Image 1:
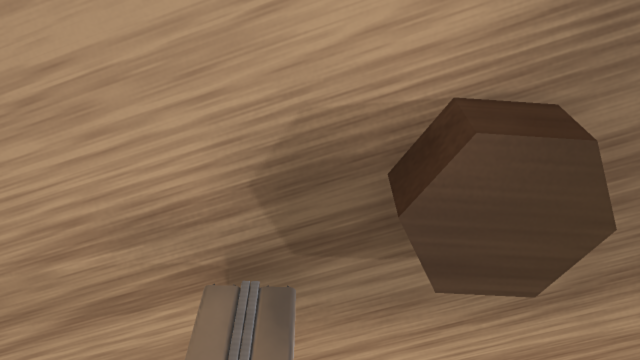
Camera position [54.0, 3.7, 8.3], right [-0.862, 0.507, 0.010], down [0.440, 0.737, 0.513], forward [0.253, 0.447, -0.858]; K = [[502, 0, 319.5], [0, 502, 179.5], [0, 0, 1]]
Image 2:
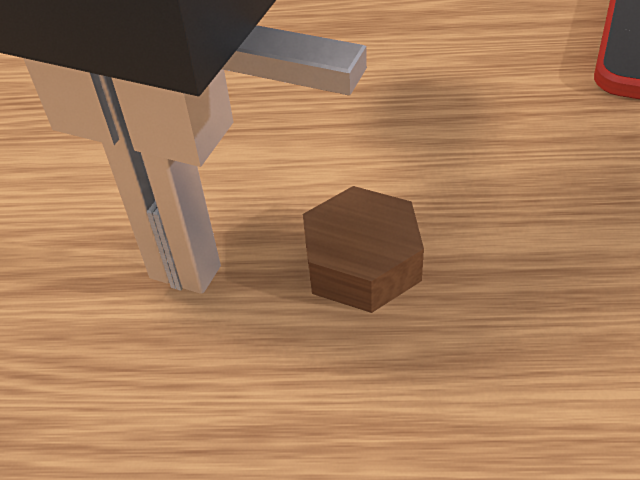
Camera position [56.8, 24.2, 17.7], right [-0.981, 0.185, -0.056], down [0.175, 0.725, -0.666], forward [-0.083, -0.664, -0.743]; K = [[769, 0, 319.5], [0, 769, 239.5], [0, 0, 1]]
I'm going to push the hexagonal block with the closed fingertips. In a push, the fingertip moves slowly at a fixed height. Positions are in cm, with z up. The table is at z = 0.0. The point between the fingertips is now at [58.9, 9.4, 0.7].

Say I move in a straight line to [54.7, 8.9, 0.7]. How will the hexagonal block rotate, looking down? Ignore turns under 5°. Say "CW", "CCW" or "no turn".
CW

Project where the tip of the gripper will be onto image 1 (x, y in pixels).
[430, 190]

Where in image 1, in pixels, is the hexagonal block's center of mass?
[495, 200]

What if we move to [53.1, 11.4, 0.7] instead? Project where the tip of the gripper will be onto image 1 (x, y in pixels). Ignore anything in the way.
[559, 252]
